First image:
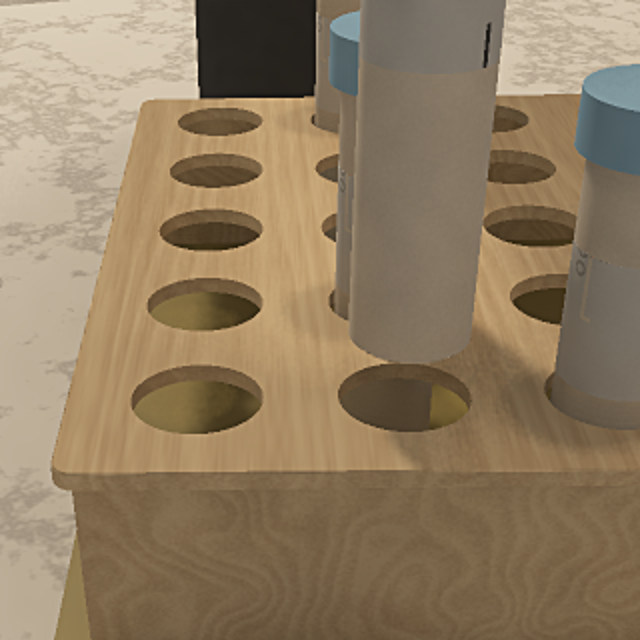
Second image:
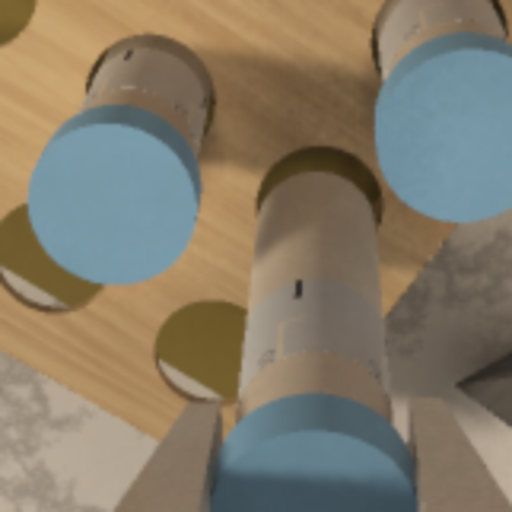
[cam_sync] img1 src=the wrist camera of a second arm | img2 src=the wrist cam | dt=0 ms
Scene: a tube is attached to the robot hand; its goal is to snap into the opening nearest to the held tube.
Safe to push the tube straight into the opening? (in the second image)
Yes. It's lined up and straight, so guide it straight in.
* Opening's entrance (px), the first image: [404, 395]
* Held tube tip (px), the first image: [408, 337]
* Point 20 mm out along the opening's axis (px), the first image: [410, 298]
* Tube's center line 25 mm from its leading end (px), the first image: [418, 206]
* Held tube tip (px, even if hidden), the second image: [315, 226]
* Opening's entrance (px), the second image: [319, 207]
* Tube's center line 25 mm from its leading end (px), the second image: [315, 279]
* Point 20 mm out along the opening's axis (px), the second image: [318, 246]
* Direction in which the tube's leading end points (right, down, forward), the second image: [0.07, -0.50, 0.86]
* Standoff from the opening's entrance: 12 mm
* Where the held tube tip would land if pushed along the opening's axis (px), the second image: [315, 203]
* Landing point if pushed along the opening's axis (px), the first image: [405, 393]
